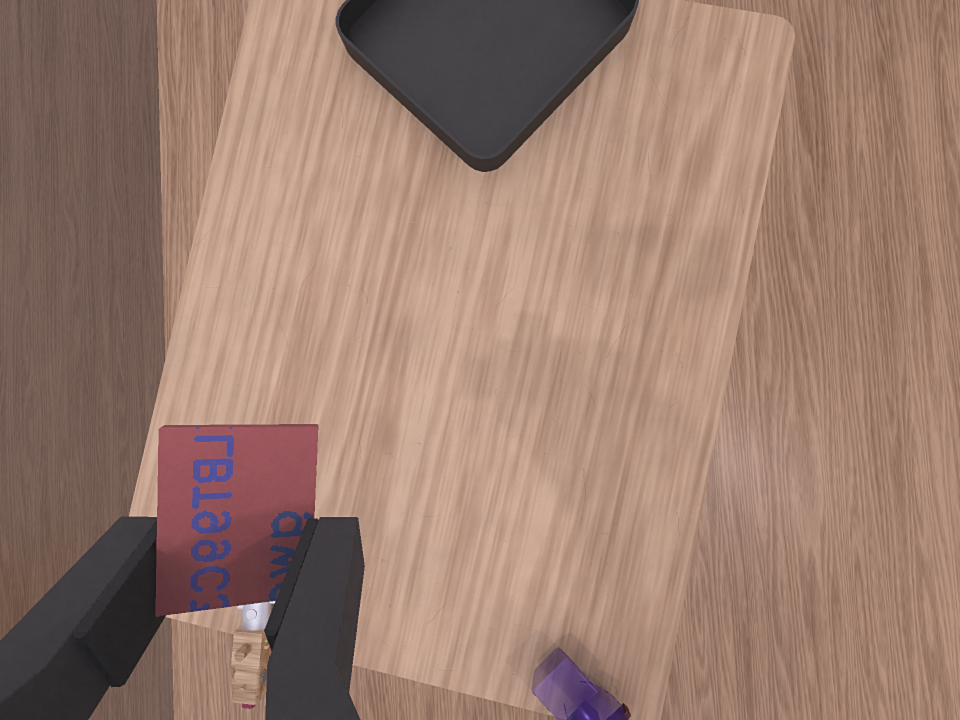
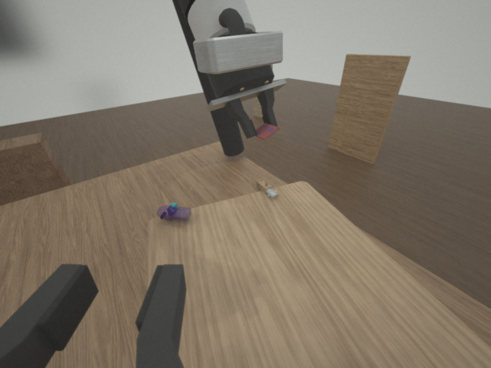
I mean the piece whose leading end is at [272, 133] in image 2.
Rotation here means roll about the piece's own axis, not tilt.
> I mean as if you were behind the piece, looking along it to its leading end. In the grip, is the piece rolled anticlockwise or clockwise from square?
clockwise

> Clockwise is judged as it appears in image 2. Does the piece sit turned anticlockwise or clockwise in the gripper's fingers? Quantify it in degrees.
16 deg anticlockwise
